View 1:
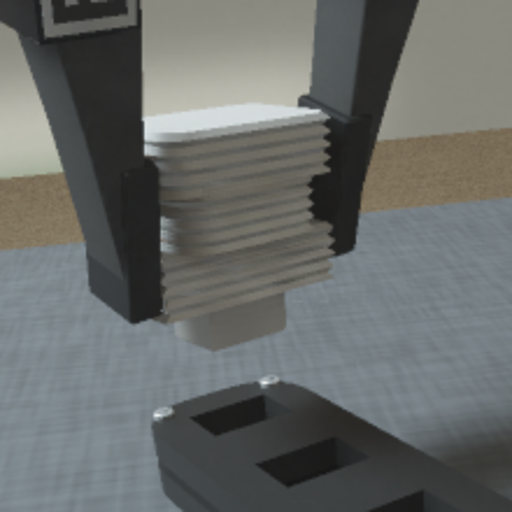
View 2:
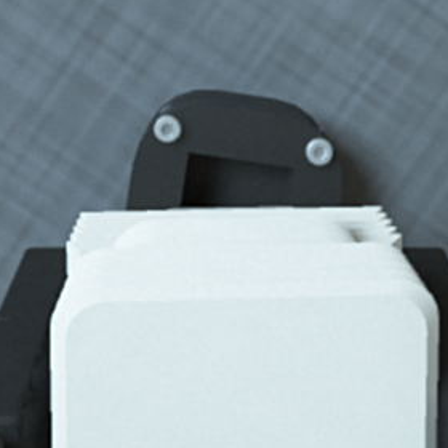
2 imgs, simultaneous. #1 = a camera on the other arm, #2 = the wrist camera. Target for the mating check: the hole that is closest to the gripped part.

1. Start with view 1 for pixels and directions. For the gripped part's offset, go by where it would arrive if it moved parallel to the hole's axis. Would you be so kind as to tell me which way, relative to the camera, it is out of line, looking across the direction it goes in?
Toward the camera

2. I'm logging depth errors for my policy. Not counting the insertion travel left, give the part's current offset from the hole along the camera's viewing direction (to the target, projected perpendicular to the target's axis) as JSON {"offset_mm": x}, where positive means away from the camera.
{"offset_mm": -2.2}
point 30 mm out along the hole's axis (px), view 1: (224, 278)
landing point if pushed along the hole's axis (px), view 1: (241, 418)

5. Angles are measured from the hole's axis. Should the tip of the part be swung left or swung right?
It should be swung right.

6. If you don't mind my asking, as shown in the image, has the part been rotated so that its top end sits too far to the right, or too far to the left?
Its top end sits 2° too far to the right.
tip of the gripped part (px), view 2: (230, 245)
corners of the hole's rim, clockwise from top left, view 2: (188, 151), (294, 168), (283, 235), (177, 220)
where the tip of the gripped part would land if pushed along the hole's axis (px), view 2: (229, 203)

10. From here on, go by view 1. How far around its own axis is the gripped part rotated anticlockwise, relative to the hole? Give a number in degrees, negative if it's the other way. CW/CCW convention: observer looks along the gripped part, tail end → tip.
+9

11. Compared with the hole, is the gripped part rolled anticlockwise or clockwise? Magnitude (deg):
9 degrees anticlockwise
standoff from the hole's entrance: 19.1 mm
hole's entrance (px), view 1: (240, 414)

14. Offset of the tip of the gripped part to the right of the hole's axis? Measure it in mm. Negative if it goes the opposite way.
+0.1

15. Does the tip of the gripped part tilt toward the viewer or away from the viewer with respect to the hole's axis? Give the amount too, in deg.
1 degree toward
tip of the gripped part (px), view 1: (231, 334)
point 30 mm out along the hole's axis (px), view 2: (238, 263)
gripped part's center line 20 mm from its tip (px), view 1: (224, 234)
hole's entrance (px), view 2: (236, 194)
